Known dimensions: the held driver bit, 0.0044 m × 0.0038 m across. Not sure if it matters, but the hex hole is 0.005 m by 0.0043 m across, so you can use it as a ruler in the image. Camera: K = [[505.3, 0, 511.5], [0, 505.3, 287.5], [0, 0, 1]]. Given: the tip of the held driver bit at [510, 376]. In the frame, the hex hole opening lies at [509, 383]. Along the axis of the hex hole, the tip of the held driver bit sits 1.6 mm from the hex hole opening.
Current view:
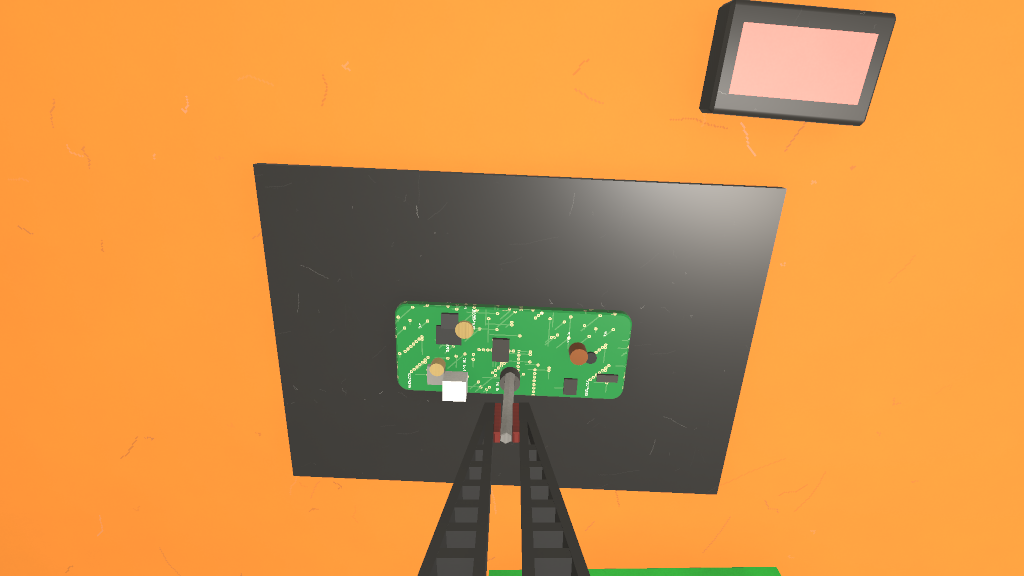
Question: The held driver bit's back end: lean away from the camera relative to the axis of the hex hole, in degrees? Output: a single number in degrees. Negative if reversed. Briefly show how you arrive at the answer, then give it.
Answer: If it were straight, the held driver bit would be seen about 30° from end-on
It's seen about 30° from end-on
Its back end leans 30 - 30 = 0°
Answer: 0
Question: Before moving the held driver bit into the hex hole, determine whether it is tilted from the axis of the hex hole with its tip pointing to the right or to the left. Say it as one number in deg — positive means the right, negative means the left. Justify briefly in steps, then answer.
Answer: Tip at [510, 376]
30 mm back along its center line: [507, 419]
If it were straight, that would be at [508, 420]
The difference has a component of 1.6 px to the left
At about 2.87 px/mm, that's 1.6 / 2.87 = 0.6 mm
Its back end leans asin(0.6 / 30) = 1° that way, so its tip points to the right
Answer: 1
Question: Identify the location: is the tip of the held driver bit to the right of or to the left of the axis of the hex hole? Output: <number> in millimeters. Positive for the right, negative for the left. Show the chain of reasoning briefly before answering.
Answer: Tip at [510, 376], hex hole at [509, 383]
Gap along the axis ≈ 1.6 mm
Pushed straight in, it lands at [510, 374]
Its miss has a component of 0.0 px to the right
Scale that way ≈ 2.45 px/mm
Offset = 0.0 / 2.45 = 0.0 mm
Answer: 0.0
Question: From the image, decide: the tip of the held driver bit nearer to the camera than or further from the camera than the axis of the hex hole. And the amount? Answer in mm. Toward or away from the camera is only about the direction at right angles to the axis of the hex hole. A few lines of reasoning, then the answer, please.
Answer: Tip at [510, 376], hex hole at [509, 383]
Gap along the axis ≈ 1.6 mm
Pushed straight in, it lands at [510, 374]
Its miss has a component of 9.1 px nearer to the camera
Scale that way ≈ 2.15 px/mm
Offset = 9.1 / 2.15 = 4.2 mm
Answer: 4.2 mm nearer
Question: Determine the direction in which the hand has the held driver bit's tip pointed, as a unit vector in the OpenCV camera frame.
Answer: [0.03, -0.34, 0.94]
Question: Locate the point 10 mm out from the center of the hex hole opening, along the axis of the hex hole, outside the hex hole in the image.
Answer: [509, 396]
